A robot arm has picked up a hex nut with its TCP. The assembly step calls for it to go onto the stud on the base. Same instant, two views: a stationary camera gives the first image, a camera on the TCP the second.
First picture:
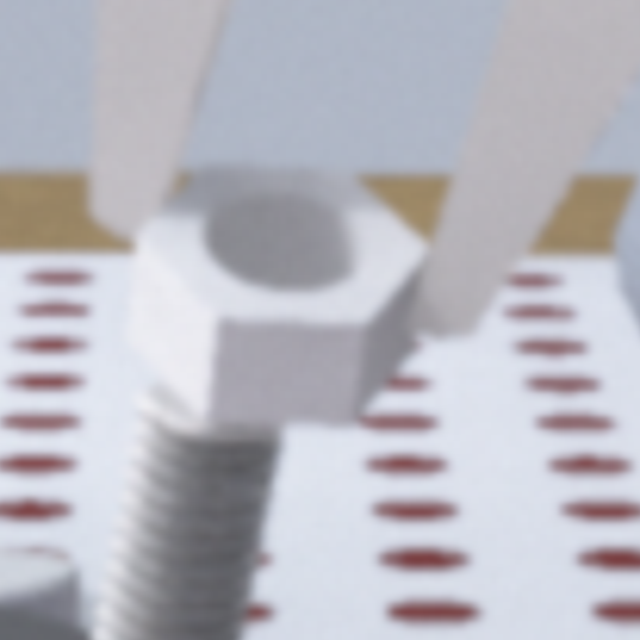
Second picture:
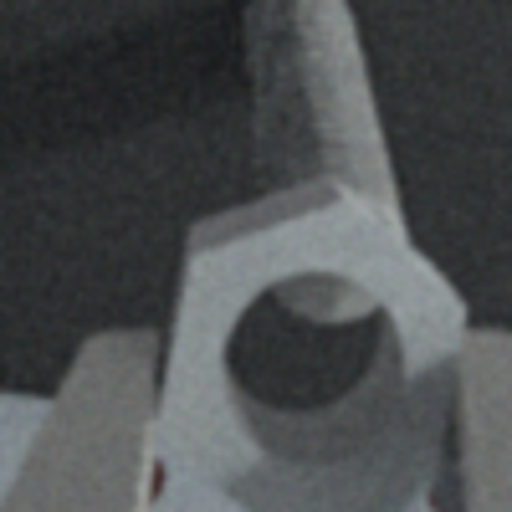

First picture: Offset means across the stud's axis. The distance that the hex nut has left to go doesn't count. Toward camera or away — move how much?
1.8 mm toward the camera.
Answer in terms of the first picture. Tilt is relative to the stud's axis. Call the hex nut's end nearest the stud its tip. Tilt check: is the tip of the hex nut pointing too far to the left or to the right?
right
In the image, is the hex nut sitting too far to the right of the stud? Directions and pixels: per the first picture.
Yes
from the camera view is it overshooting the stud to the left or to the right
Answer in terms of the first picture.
to the right
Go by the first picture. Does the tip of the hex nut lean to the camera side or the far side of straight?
It leans to the far side, by 21°.
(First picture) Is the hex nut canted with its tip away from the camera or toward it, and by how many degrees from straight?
Tip away from the camera, 21°
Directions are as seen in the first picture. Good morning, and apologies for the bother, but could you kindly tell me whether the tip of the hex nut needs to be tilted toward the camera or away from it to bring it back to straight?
Toward
